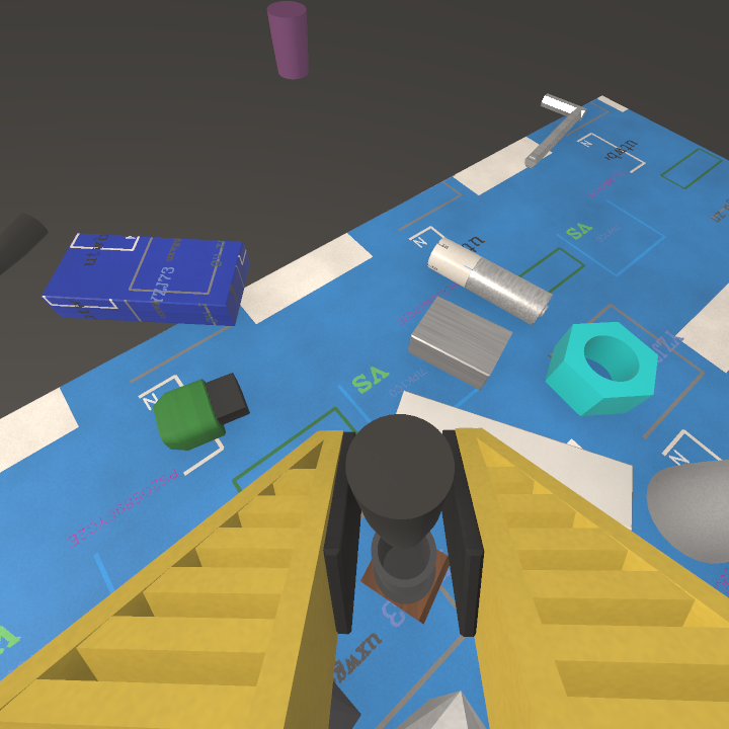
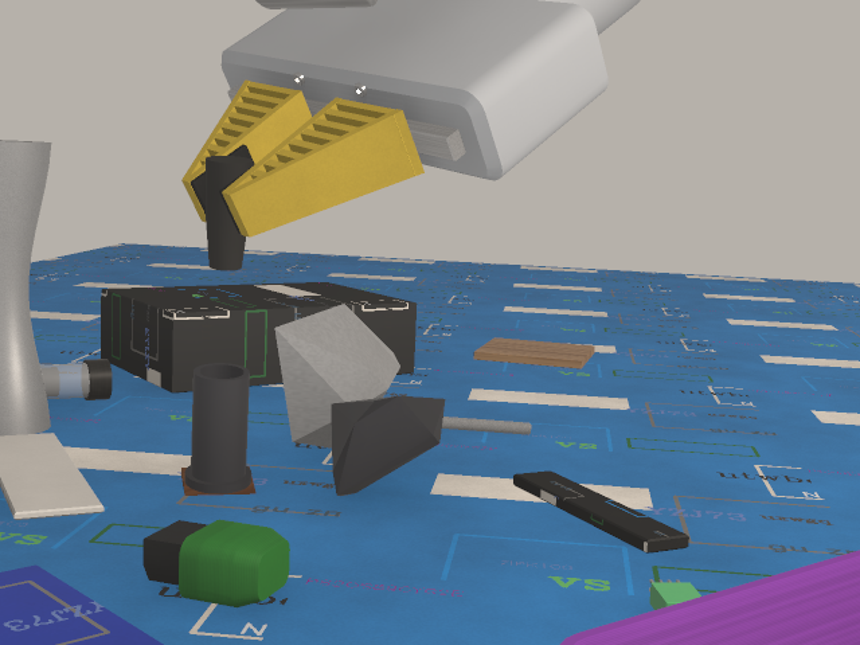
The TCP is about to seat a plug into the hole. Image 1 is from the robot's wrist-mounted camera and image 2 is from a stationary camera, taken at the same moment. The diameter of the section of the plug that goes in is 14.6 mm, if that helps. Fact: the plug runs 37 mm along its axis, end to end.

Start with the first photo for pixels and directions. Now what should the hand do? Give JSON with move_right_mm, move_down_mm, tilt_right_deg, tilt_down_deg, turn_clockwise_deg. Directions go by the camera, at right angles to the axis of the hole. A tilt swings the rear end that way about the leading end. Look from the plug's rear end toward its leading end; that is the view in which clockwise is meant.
{"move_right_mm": 0.1, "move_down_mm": -0.1, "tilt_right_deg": 0, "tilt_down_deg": 0, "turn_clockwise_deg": 0}

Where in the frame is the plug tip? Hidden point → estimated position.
[402, 521]

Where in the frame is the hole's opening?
[403, 550]

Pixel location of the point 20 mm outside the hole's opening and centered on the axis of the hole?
[403, 536]

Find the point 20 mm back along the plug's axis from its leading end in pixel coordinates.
[400, 495]

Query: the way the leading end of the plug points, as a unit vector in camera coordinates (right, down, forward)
[0.09, 0.55, 0.83]

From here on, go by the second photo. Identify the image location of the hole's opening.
[221, 371]

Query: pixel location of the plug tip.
[225, 266]

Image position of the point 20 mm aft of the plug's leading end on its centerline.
[227, 208]

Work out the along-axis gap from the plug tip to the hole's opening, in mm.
37

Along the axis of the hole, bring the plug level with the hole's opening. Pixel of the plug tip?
[222, 371]

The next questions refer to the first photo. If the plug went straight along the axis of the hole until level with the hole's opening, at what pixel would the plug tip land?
[403, 550]
